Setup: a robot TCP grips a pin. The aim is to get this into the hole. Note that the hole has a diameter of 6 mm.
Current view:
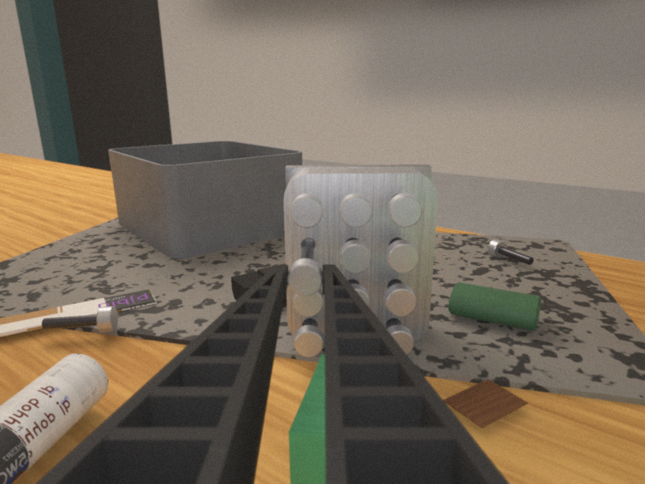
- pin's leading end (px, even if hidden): [308, 251]
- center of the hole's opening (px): [308, 245]
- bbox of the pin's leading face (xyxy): [303, 246, 313, 255]
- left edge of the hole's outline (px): [301, 245]
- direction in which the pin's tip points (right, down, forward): [0.01, -0.31, 0.95]
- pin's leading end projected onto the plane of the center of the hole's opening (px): [308, 245]
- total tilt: 0°
